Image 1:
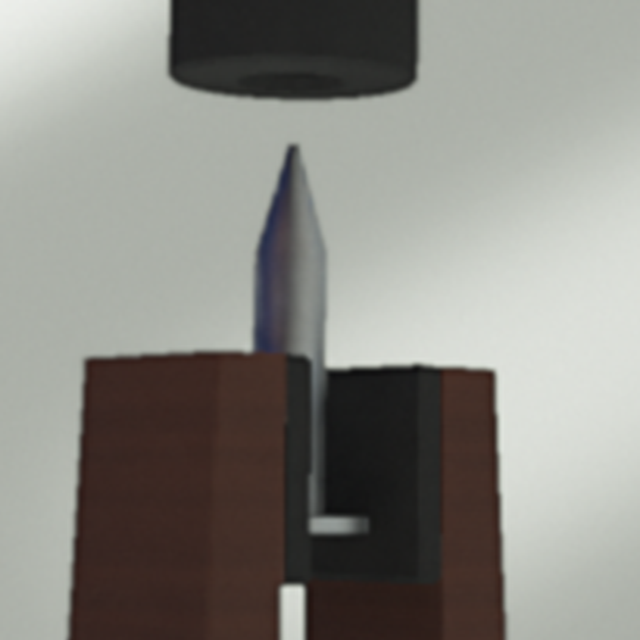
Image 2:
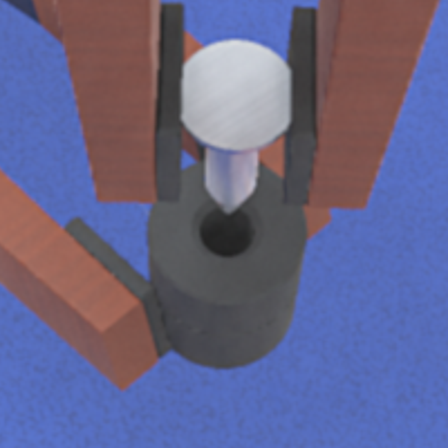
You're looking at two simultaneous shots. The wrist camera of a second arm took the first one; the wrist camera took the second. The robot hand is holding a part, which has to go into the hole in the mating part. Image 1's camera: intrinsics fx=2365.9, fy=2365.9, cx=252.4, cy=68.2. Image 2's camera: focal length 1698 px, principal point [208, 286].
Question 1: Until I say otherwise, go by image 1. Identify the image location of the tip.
[293, 143]
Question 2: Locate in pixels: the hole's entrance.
[292, 82]
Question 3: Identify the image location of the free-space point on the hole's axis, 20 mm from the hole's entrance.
[286, 354]
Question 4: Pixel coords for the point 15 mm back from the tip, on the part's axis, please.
[288, 348]
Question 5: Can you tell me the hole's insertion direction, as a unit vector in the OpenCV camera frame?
[0.02, -0.99, 0.17]
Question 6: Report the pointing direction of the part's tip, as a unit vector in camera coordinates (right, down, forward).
[0.02, -0.99, 0.17]
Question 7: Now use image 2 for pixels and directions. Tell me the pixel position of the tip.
[228, 210]
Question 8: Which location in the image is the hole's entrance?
[227, 228]
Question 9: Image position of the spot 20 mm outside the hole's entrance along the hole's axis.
[232, 152]
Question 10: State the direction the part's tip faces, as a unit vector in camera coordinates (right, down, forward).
[-0.02, 0.36, 0.93]
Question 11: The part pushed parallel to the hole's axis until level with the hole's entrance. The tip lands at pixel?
[227, 226]
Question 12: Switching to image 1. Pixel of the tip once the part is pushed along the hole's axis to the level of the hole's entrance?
[294, 81]
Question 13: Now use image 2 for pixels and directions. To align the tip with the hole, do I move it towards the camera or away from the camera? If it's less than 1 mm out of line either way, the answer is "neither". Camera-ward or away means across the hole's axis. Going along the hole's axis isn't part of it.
neither
